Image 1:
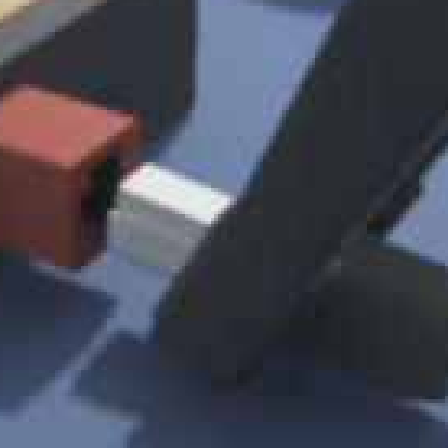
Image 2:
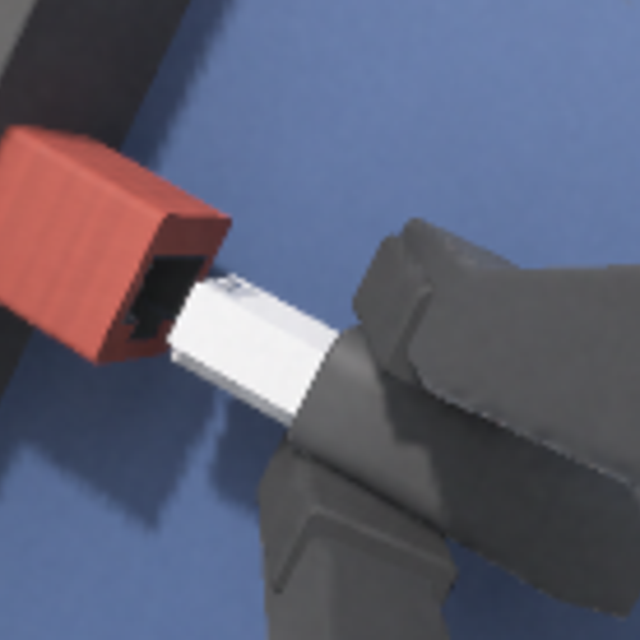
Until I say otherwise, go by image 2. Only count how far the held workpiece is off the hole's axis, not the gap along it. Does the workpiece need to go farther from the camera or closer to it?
Closer to the camera, by 0.8 mm.

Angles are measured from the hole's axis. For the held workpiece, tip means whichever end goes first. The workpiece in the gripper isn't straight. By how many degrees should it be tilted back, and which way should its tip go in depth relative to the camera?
5°, tip away from the camera

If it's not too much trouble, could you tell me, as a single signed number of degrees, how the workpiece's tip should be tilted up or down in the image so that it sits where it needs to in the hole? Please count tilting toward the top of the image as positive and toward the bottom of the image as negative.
+2°

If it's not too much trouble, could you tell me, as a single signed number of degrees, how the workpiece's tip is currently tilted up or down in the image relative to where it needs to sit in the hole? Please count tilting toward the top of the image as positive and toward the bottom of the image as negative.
-2°
